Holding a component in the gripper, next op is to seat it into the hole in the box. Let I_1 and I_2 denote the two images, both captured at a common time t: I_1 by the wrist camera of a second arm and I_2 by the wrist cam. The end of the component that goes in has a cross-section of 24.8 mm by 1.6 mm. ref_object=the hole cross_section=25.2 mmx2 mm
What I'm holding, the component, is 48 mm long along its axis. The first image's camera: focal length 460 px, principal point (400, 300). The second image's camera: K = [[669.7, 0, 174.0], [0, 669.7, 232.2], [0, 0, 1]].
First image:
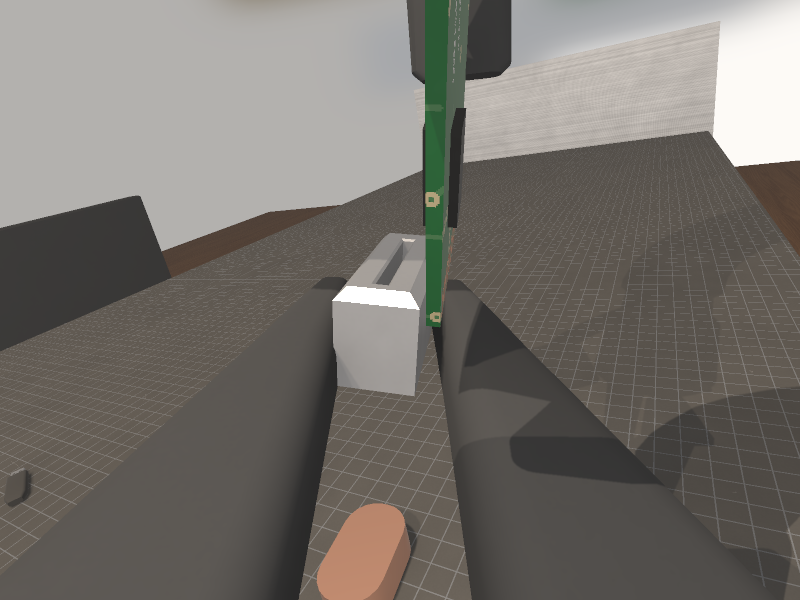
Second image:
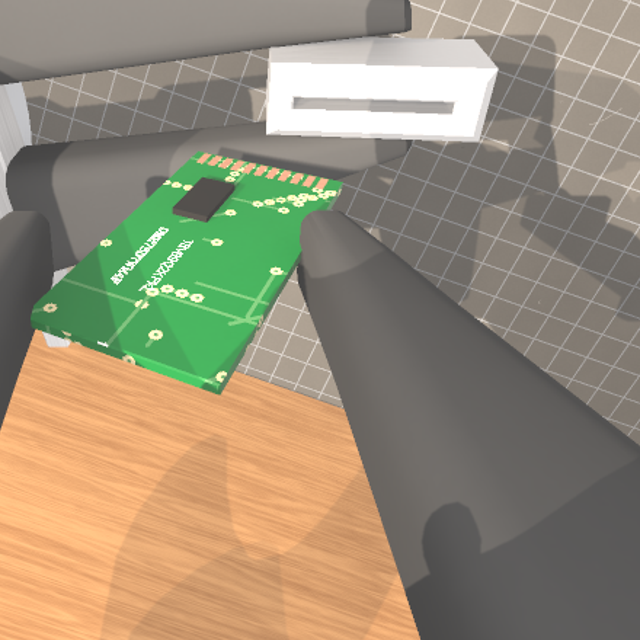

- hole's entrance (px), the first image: (396, 258)
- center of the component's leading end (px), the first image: (444, 260)
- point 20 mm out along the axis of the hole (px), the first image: (401, 134)
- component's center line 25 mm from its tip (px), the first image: (451, 51)
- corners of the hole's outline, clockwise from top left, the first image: (403, 239), (413, 240), (388, 284), (374, 282)
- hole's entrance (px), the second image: (372, 106)
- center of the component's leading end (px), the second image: (267, 169)
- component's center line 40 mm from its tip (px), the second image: (151, 310)
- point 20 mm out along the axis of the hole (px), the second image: (393, 165)
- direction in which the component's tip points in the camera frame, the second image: [0.45, -0.49, 0.75]
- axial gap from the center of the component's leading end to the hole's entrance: 5.6 mm
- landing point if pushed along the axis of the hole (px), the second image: (267, 154)
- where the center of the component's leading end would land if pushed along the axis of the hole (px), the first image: (441, 299)

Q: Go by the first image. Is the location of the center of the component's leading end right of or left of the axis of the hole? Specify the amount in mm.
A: right, 7.1 mm

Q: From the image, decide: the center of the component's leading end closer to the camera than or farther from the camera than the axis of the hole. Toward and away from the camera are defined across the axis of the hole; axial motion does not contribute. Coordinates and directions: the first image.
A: closer

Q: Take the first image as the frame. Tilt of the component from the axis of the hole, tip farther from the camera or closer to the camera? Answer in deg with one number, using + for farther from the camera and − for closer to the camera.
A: 20

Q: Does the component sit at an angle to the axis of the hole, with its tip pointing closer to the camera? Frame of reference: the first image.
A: no

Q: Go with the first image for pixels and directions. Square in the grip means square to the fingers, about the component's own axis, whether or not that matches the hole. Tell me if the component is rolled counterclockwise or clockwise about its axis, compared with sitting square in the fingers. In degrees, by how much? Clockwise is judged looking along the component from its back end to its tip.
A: 0 deg

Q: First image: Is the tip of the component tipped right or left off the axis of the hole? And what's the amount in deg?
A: right, 3 deg

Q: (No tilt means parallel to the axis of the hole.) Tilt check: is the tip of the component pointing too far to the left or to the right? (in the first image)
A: right

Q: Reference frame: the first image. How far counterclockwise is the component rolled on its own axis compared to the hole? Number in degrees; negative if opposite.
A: 0
